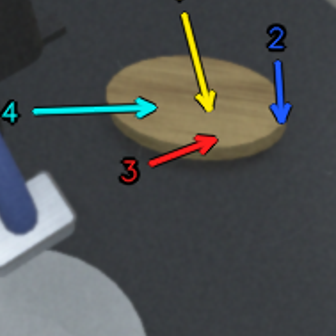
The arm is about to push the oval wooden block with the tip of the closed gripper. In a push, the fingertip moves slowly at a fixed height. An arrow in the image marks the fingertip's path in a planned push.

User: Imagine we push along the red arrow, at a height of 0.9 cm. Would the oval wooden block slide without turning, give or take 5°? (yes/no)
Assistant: no
